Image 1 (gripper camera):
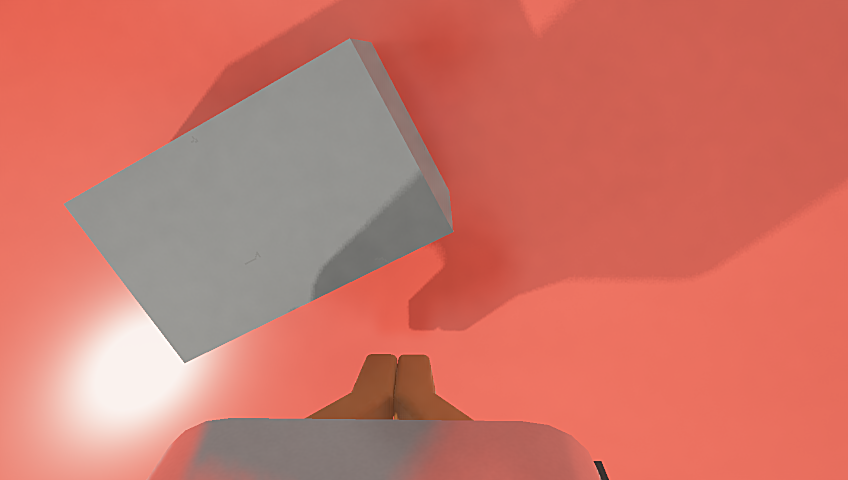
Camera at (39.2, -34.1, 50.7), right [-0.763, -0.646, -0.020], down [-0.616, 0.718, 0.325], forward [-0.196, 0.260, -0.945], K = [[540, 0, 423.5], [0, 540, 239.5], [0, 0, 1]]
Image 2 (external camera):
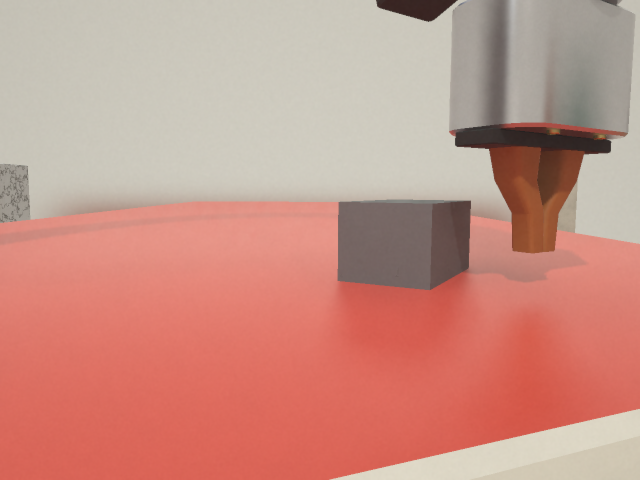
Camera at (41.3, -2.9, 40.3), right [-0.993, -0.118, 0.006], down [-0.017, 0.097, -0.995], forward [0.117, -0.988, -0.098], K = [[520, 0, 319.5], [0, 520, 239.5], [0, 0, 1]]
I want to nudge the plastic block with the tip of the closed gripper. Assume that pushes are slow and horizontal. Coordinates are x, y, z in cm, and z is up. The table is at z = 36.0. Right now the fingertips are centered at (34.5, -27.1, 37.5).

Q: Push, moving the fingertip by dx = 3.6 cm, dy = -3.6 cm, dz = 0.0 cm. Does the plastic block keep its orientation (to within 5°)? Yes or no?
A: No
